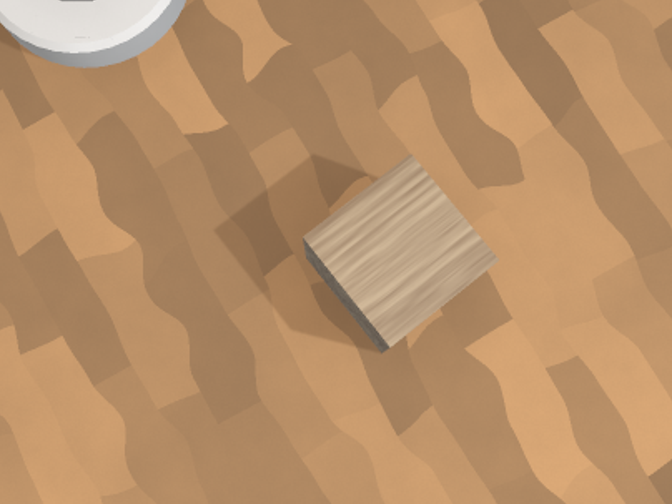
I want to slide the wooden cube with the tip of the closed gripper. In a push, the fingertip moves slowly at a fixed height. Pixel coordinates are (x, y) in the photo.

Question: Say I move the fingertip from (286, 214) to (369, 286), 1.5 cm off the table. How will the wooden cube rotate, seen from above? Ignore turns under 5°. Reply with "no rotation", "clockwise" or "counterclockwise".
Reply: counterclockwise
